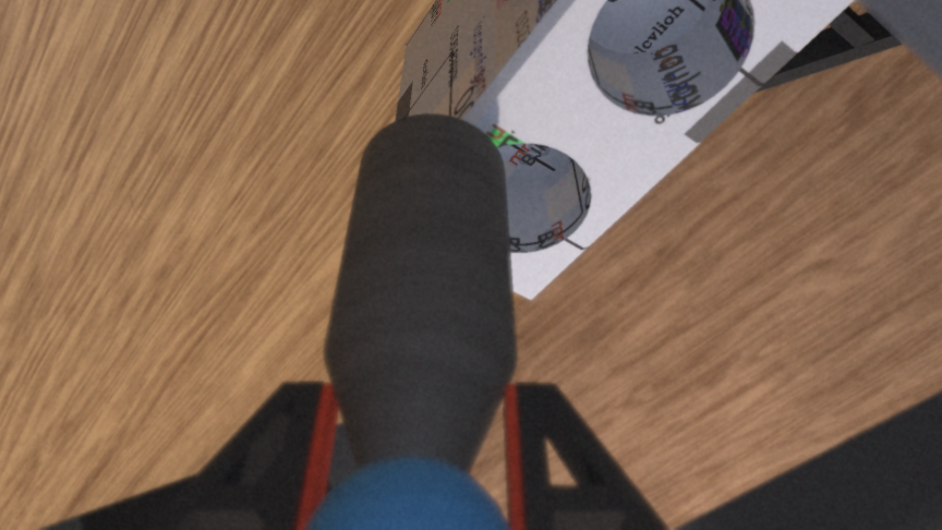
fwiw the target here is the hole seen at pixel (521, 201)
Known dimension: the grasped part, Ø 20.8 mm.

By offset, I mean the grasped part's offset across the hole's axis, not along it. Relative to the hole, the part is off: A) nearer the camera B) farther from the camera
A
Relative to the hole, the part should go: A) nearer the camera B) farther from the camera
B
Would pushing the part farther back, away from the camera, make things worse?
No
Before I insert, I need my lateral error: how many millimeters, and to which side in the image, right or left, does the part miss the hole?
13 mm, left
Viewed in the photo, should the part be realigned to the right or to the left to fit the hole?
Right
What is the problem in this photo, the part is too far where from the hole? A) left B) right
A
